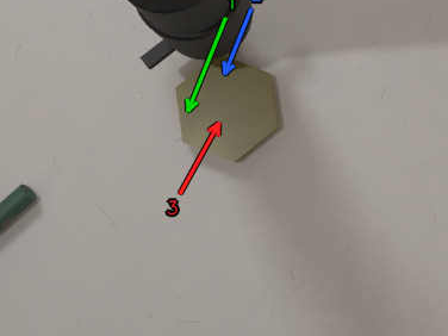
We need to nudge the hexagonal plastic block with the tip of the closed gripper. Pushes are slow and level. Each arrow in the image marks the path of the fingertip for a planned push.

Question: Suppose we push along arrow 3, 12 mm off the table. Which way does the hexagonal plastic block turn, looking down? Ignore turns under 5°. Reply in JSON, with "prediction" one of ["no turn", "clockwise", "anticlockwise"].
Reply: {"prediction": "no turn"}
